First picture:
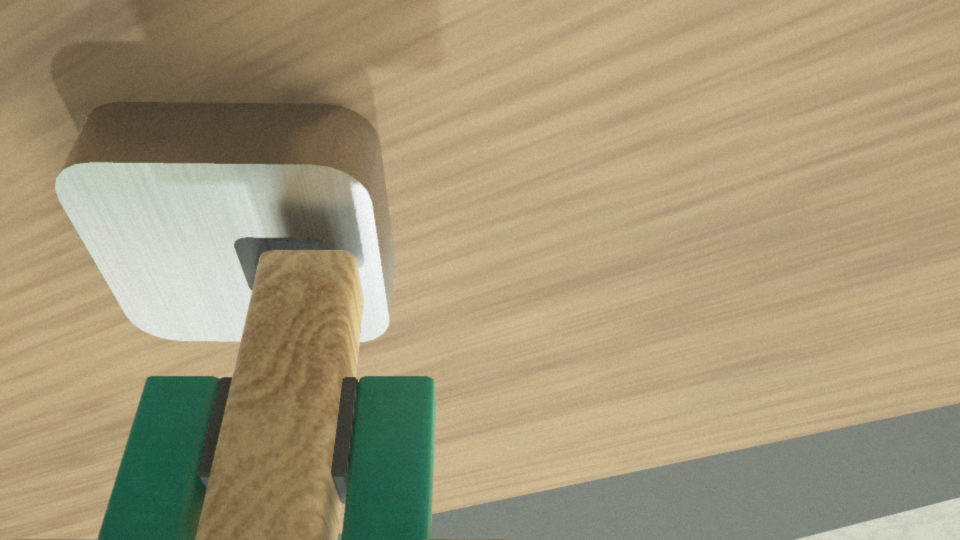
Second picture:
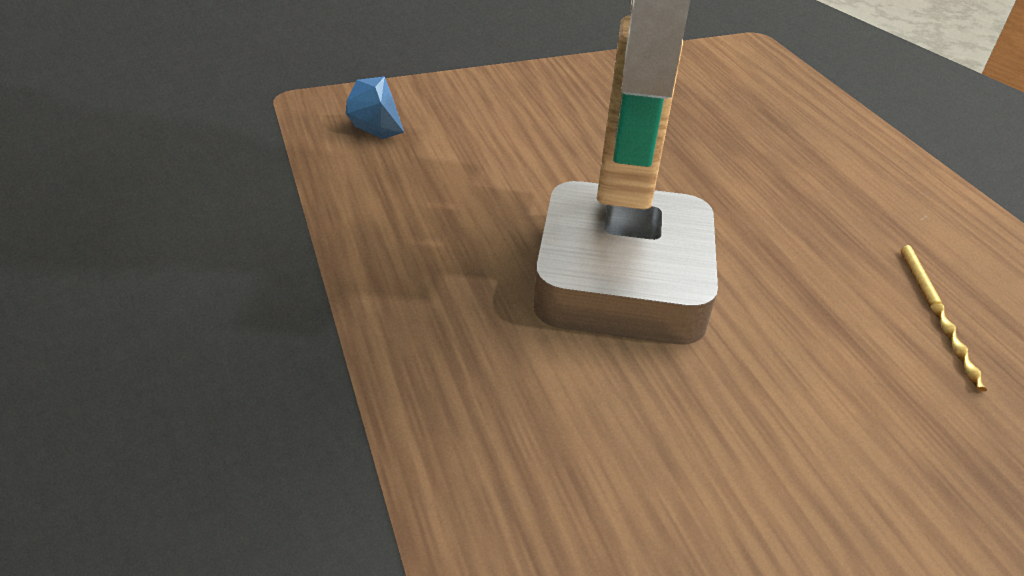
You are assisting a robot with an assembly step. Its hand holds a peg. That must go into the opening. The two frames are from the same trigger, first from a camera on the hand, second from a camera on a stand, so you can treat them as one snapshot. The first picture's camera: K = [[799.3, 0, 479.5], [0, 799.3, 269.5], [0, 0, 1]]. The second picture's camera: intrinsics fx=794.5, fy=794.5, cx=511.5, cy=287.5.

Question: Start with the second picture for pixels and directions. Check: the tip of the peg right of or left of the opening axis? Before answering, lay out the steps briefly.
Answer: Tip at (624, 193), opening at (633, 220)
Gap along the axis ≈ 4.9 mm
Pushed straight in, it lands at (622, 206)
Its miss has a component of 13.3 px left
Scale that way ≈ 3.41 px/mm
Offset = 13.3 / 3.41 = 3.9 mm
=> left

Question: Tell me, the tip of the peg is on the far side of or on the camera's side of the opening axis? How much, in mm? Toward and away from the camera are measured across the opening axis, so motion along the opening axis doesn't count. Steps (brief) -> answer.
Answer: The second picture: tip at (624, 193), opening at (633, 220)
The first picture: tip at (314, 277), opening at (287, 268)
Let g be the gap along the axis, d the offset away from the second picture's camera, and s the offset to the right in the second picture
s ≈ -3.9 mm
In the second picture it looks 7.4 mm out along the axis: 0.81 g + 0.59 d + 0.01 s = 7.4
In the first picture it looks 4.7 mm across the axis (right is positive): 0.97 d + 0.26 s = 4.7
Solving: g = 4.9 mm, d = 5.9 mm
=> far side, 5.9 mm

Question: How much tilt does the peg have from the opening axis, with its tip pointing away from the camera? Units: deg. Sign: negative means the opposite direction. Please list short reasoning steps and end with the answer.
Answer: If it were straight, the peg would be seen about 56° from end-on
It's seen about 57° from end-on
Its rear end leans 57 - 56 = 1° away from the camera, so its tip points towards the camera
=> -1

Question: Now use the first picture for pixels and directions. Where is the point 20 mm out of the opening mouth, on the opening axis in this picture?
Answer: (267, 363)

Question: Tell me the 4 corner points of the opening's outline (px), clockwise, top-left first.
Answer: (230, 237), (326, 238), (339, 296), (251, 295)

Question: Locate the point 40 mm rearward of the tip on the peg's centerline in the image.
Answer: (276, 501)

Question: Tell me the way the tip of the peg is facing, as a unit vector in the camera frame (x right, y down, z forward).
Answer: [0.00, -0.77, 0.63]

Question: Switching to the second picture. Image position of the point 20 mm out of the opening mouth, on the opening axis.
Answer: (643, 162)

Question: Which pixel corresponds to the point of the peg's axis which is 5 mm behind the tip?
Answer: (626, 178)

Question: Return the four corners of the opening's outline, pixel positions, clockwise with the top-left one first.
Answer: (607, 200), (662, 207), (661, 240), (603, 233)

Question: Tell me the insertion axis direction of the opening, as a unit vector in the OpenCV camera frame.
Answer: [-0.04, 0.75, 0.66]

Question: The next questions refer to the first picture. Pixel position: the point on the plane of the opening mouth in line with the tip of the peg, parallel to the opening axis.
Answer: (318, 255)

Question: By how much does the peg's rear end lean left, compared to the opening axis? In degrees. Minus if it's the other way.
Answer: -1
